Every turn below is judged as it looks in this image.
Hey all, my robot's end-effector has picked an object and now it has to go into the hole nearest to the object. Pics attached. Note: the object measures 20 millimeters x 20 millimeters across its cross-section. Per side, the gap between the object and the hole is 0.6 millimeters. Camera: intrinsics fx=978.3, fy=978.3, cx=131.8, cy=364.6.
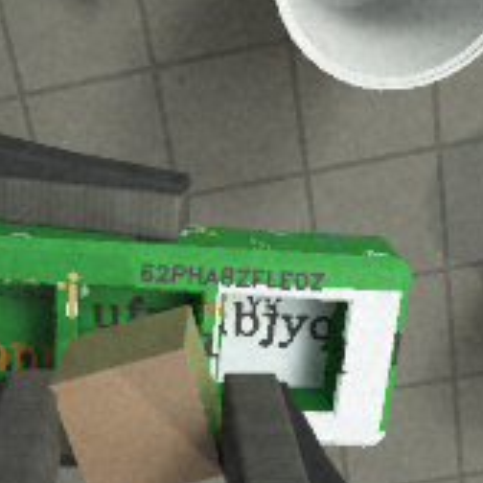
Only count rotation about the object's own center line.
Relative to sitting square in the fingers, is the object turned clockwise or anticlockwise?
anticlockwise

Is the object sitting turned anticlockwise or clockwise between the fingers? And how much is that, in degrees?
18° anticlockwise
